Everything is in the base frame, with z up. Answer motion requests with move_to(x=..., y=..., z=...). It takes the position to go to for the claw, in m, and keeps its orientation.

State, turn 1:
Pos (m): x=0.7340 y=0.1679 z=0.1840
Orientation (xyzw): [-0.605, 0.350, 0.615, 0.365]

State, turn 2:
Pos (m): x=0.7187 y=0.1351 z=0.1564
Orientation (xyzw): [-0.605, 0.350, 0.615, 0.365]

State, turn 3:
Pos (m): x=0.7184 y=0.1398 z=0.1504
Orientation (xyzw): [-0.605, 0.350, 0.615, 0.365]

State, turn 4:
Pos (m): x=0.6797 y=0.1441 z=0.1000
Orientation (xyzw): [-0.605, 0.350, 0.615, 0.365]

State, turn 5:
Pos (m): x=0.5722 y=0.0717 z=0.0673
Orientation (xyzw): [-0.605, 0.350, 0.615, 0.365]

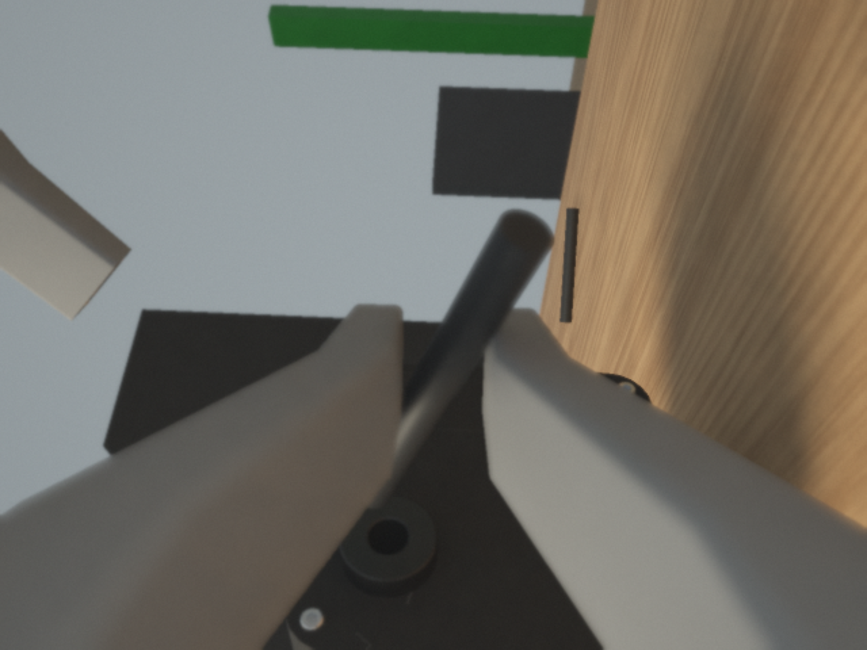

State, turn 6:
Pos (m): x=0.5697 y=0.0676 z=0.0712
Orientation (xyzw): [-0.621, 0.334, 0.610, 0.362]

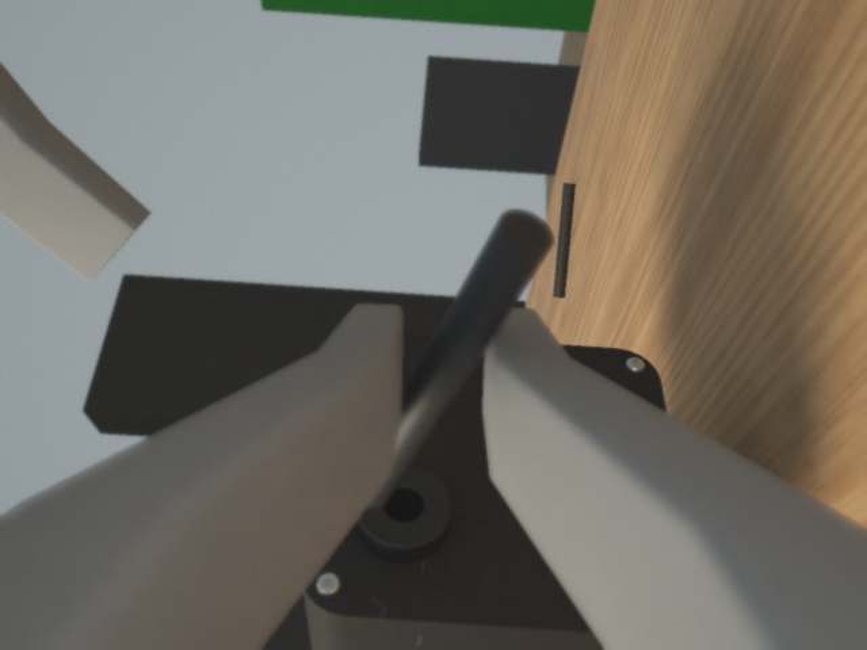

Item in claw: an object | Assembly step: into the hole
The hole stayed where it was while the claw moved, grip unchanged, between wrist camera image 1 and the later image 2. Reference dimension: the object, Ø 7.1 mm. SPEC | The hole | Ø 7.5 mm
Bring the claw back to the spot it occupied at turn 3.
move_to(x=0.7184, y=0.1398, z=0.1504)

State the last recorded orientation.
[-0.621, 0.334, 0.610, 0.362]

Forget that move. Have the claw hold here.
move_to(x=0.5697, y=0.0676, z=0.0712)
